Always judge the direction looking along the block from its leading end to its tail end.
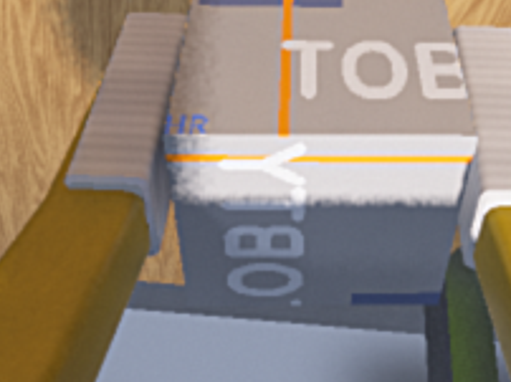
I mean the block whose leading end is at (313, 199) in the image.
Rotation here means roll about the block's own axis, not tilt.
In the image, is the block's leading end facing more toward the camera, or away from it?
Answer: away

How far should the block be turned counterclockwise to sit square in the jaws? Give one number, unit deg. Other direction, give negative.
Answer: +3

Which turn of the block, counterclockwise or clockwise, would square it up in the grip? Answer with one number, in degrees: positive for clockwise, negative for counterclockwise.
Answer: -3
